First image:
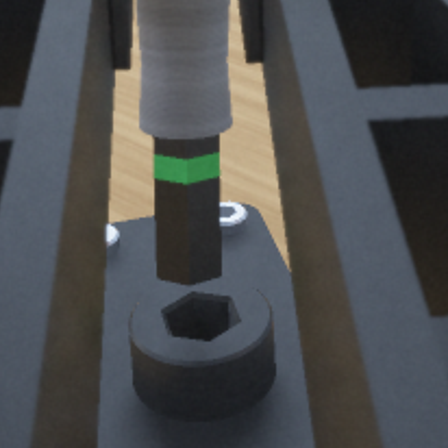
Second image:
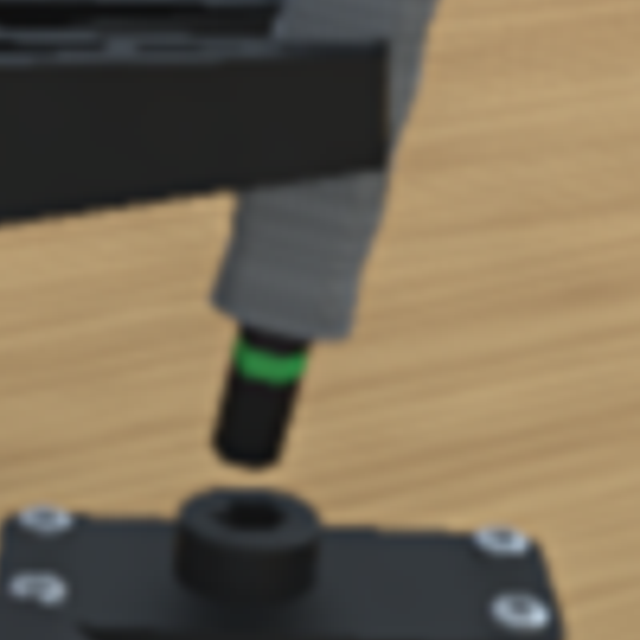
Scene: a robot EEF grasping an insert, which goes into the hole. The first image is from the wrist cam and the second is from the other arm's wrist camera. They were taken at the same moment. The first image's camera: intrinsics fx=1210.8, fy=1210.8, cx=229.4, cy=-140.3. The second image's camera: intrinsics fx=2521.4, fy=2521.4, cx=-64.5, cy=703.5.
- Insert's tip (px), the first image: [189, 270]
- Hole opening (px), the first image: [200, 315]
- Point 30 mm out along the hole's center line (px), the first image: [184, 82]
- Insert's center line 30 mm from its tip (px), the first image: [183, 15]
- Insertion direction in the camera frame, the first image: [0.05, 0.97, 0.25]
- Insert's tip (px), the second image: [244, 455]
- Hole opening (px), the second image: [249, 514]
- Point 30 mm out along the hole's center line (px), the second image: [268, 270]
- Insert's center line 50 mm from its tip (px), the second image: [349, 42]
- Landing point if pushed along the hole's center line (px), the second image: [239, 509]
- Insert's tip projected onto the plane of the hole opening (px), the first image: [192, 322]
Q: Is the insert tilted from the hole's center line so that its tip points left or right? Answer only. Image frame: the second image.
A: Left
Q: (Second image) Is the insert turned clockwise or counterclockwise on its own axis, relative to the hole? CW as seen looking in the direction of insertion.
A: Clockwise
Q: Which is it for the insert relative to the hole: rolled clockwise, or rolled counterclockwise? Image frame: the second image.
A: Clockwise
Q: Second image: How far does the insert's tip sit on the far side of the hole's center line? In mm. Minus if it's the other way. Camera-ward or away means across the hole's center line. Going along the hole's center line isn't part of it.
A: 1.1
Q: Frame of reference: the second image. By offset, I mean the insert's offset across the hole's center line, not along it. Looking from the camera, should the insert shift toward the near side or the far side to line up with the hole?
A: Near side
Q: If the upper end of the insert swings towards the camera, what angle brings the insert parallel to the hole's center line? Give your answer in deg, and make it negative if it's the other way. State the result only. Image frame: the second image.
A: -4
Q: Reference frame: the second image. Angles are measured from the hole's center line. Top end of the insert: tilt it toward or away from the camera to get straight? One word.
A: away
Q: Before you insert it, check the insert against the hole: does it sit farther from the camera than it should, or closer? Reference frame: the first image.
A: Closer
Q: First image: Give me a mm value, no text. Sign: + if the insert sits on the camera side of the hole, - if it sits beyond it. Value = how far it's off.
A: 1.2
